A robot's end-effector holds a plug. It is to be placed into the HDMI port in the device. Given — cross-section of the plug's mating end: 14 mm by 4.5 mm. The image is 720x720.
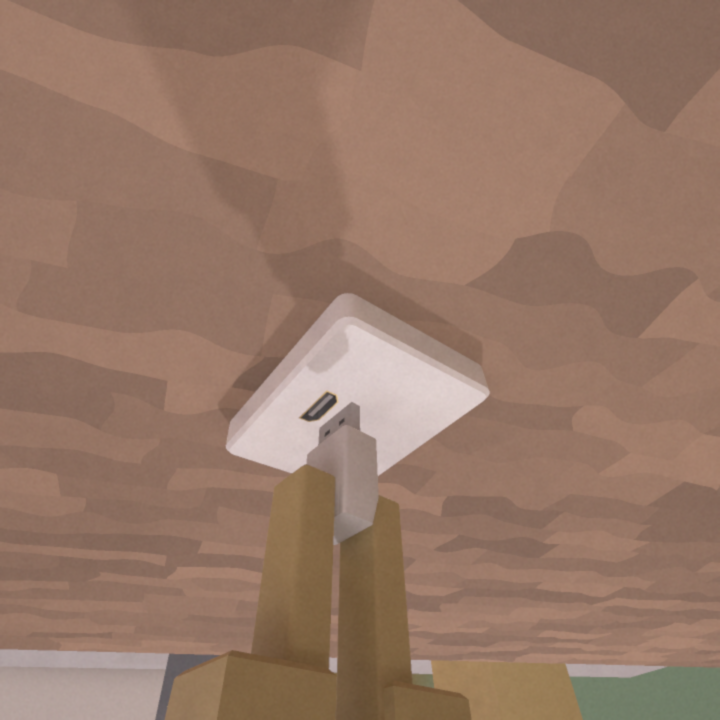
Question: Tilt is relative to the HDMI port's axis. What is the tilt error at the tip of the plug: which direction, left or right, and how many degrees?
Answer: Right, 2°

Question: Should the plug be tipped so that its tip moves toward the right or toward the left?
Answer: Its tip should move toward the left.

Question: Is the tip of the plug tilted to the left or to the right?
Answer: The tip is tilted to the right.

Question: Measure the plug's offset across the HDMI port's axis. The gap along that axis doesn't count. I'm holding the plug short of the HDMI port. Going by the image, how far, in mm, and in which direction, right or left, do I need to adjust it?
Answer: 5.9 mm, left

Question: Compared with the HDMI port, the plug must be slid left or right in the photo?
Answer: Left

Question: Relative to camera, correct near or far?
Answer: Far

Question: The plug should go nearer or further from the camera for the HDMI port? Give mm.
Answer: Further, 9.4 mm.

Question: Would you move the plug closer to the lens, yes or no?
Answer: No
